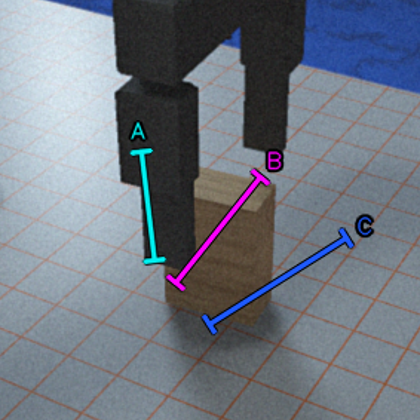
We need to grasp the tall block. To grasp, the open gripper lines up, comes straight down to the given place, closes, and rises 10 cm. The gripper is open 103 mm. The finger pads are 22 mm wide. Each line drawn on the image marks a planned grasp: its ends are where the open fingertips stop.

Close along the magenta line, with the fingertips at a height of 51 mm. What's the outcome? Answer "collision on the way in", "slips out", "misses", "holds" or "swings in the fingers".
holds
